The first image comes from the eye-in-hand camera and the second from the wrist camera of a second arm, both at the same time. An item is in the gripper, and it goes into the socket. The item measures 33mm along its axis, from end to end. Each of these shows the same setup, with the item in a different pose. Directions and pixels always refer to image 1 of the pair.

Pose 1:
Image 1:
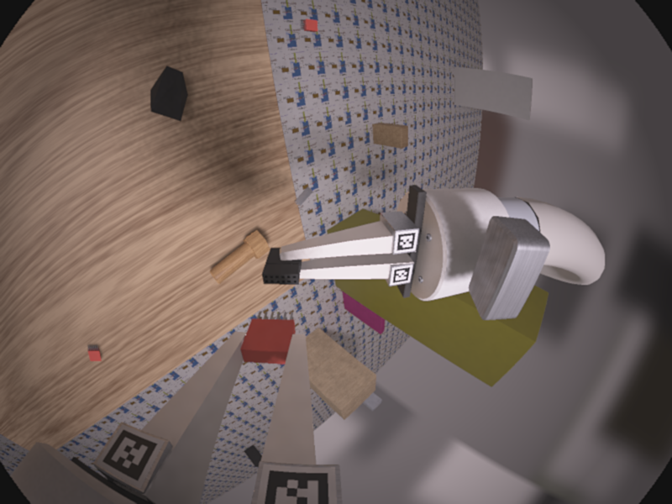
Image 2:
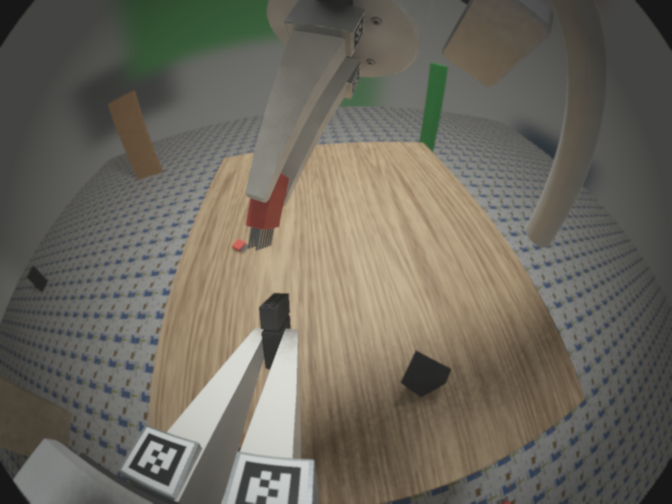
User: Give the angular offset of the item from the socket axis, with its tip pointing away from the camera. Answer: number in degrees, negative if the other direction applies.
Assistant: +12
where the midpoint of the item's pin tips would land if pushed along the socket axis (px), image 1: (282, 286)
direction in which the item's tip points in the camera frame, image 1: [-0.05, -0.36, 0.93]

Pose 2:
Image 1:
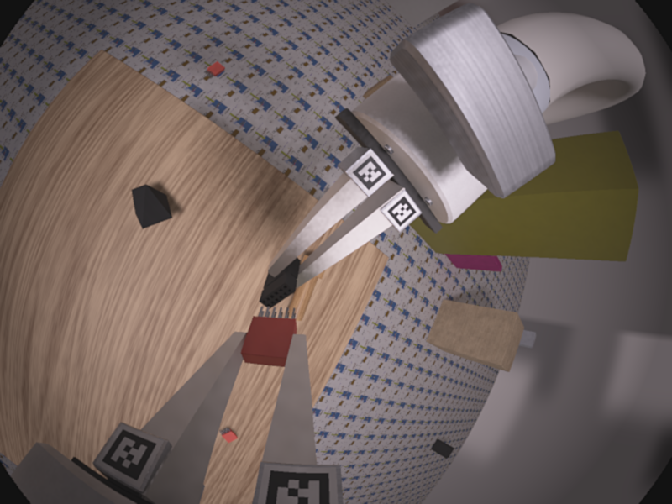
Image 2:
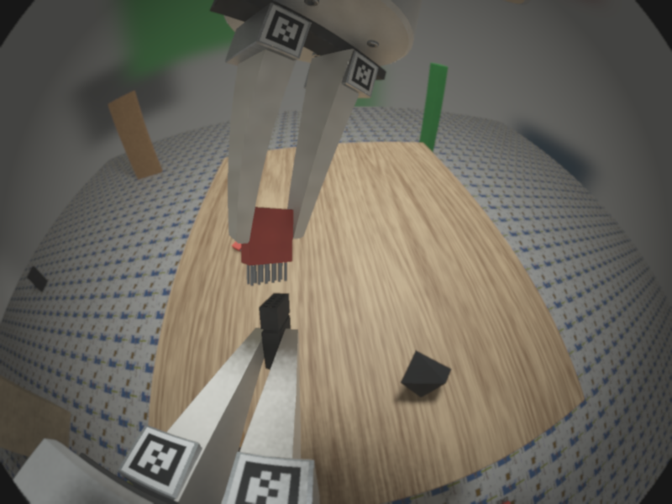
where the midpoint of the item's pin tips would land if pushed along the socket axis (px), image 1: (280, 300)
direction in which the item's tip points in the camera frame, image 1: [0.01, -0.53, 0.85]

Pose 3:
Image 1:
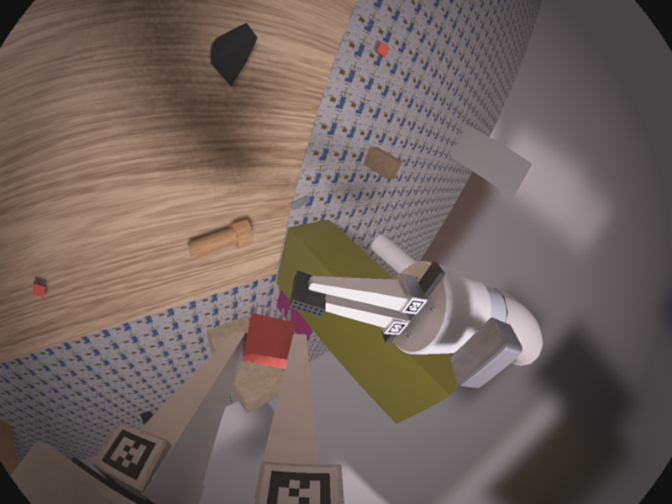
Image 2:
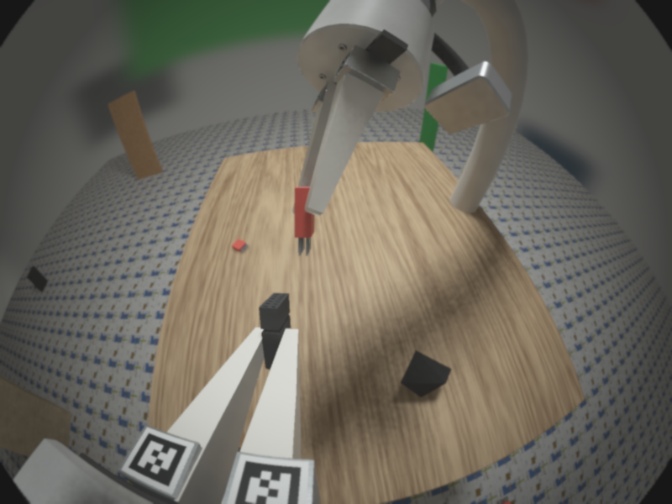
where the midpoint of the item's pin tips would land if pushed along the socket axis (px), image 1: (277, 286)
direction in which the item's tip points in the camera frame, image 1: [-0.11, -0.55, 0.83]
